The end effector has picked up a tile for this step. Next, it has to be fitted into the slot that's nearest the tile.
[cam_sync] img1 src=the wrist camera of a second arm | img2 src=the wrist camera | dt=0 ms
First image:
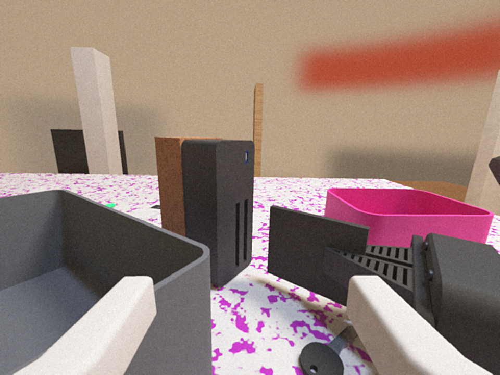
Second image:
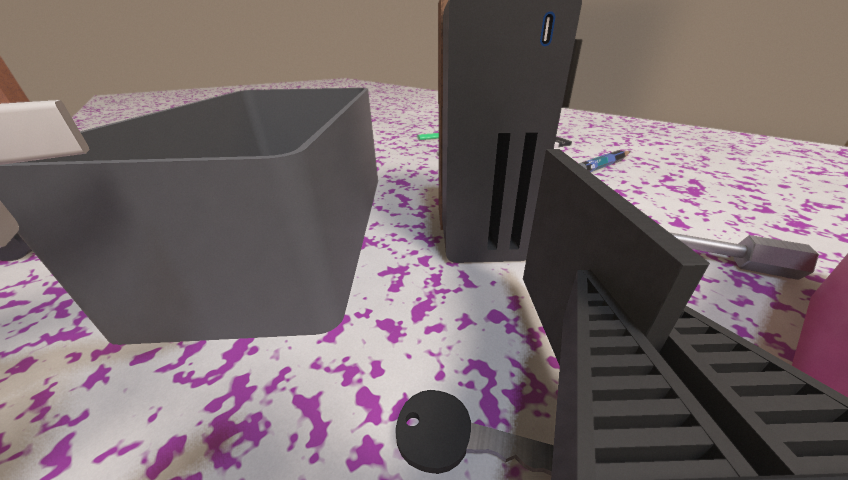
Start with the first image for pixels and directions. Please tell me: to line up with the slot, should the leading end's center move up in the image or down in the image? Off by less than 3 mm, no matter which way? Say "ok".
ok
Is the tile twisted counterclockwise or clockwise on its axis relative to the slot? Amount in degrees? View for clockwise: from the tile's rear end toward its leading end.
0°
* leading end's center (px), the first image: (269, 239)
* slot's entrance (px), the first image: (245, 231)
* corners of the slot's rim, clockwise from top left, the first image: (244, 200), (248, 198), (246, 260), (243, 262)
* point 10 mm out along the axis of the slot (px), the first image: (255, 234)
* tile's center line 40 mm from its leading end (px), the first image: (321, 256)
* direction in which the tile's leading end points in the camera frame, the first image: [-0.81, -0.15, 0.56]
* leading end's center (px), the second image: (538, 221)
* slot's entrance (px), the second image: (522, 197)
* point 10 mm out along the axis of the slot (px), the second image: (528, 206)
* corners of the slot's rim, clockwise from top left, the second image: (525, 132), (538, 132), (519, 249), (509, 249)
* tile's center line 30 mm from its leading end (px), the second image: (569, 269)
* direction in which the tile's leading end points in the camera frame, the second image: [-0.02, -0.53, 0.85]
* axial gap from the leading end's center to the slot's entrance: 23.2 mm
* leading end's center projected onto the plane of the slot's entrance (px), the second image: (522, 196)
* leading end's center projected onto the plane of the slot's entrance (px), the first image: (245, 231)
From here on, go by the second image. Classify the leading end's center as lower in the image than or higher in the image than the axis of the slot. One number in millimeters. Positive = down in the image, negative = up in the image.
-0.1
